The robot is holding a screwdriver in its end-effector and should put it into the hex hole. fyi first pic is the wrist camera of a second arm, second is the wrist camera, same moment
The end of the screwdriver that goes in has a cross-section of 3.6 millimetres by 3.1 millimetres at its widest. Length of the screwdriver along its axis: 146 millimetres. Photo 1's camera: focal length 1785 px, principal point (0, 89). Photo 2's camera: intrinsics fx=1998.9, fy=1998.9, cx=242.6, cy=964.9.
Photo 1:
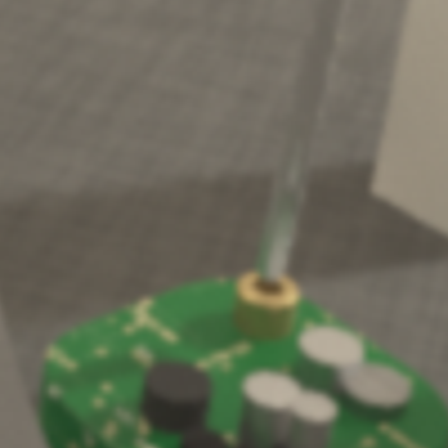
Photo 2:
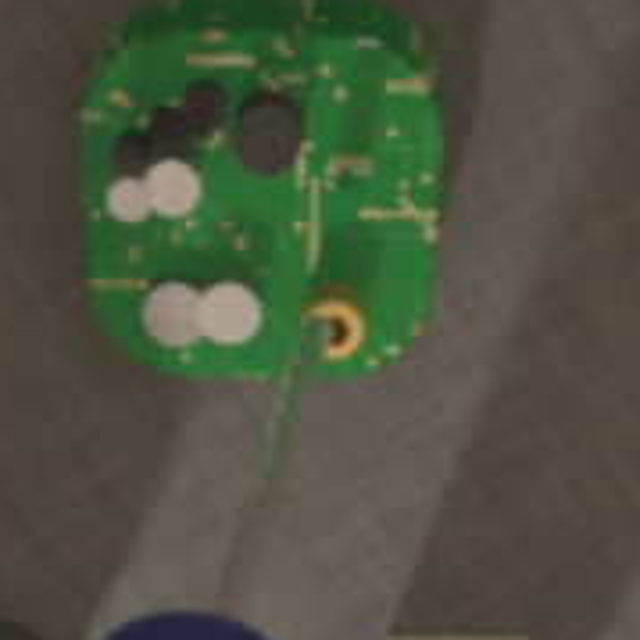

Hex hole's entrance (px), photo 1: (268, 286)
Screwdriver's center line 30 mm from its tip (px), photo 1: (317, 59)
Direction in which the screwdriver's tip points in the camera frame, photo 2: [0.16, -0.65, 0.75]
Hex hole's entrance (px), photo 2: (332, 332)
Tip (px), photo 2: (317, 328)
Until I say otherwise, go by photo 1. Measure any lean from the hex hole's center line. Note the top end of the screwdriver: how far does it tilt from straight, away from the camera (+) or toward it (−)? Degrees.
-7°
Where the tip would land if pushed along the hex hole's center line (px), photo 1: (265, 298)
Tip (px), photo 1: (269, 273)
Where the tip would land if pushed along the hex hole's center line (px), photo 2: (318, 313)
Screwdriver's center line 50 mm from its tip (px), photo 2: (249, 545)
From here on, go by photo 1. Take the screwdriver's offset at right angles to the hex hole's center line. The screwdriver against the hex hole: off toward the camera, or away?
toward the camera
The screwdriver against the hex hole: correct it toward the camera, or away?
away
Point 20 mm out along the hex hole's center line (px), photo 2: (329, 420)
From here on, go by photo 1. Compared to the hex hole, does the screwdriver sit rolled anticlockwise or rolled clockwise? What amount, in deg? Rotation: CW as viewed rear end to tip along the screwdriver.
Can't tell exactly from this view: probably between 20° clockwise and 9° anticlockwise. A closer look or another angle would help.
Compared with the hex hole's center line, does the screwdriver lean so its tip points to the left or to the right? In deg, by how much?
Left, 2°
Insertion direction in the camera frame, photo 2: [0.05, -0.70, 0.71]
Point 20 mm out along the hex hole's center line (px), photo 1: (293, 139)
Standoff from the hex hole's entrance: 4 mm
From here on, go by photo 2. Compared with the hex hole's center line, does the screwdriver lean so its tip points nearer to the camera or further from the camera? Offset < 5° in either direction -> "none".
none
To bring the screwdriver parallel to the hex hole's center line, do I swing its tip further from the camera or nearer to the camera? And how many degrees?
Nearer, 4°
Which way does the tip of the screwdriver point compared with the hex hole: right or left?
Right
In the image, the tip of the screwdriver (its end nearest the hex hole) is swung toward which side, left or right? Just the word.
right
